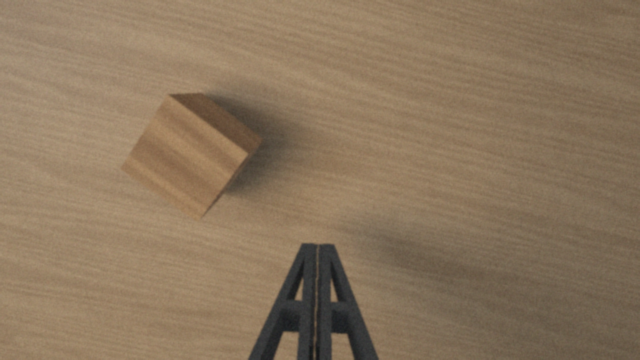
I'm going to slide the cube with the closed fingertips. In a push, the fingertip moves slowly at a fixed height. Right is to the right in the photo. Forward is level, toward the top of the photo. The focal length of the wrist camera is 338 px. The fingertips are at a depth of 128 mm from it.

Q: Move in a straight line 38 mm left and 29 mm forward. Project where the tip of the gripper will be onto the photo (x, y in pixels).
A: [211, 175]

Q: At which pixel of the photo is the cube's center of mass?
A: [199, 152]

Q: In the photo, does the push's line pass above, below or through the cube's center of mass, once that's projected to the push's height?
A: Through it

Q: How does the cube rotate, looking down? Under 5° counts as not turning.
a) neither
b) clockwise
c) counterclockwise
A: a

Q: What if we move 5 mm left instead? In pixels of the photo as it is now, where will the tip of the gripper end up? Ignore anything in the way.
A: [305, 251]

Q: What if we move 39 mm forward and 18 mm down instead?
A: [318, 140]

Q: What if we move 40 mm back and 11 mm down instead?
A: [318, 322]
